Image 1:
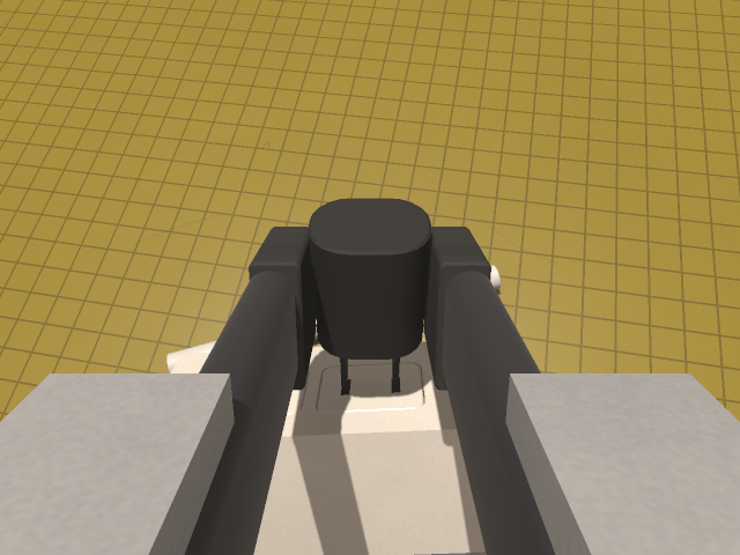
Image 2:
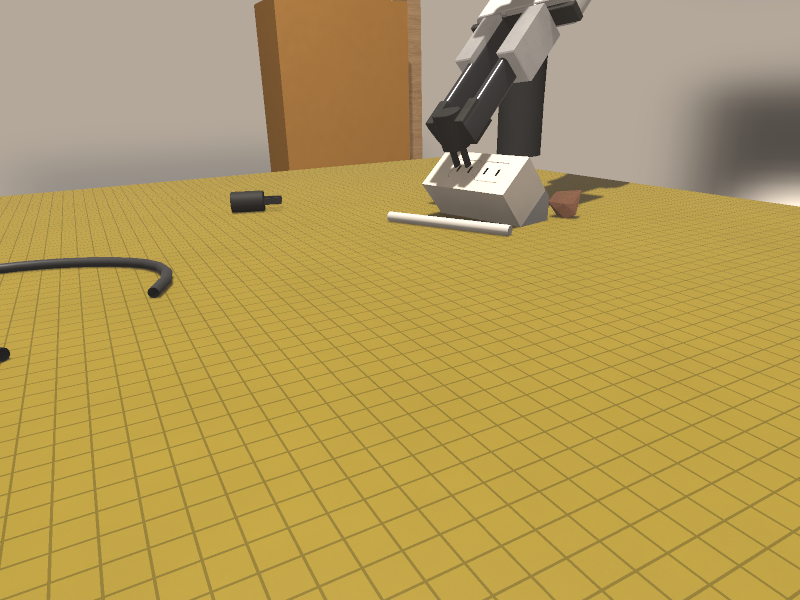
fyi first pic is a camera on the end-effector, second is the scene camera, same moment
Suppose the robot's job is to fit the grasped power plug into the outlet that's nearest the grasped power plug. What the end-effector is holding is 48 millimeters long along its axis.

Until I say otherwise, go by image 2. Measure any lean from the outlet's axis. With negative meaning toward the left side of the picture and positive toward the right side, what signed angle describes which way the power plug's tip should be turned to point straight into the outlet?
+12°

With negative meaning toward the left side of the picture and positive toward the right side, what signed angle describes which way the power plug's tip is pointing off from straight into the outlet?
-12°

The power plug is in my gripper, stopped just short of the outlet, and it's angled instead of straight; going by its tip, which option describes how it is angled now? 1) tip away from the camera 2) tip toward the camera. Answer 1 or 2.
2

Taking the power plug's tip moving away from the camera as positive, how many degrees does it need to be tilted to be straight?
14°

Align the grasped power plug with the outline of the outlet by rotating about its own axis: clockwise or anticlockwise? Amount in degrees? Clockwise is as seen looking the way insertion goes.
1° clockwise
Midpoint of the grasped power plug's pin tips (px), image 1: (370, 377)
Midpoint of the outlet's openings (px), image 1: (370, 386)
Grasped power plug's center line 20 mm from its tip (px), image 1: (370, 321)
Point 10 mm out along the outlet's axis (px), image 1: (368, 351)
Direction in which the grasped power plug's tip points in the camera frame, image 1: [0.00, 0.75, 0.66]
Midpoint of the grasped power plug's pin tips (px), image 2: (463, 166)
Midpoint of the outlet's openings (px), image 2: (464, 169)
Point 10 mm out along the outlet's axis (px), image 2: (459, 160)
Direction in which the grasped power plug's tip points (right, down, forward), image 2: [0.35, 0.79, 0.50]
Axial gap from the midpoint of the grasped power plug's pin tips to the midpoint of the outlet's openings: 2.7 mm
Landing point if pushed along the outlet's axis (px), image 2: (464, 168)
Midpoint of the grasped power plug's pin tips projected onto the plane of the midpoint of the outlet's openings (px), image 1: (370, 386)
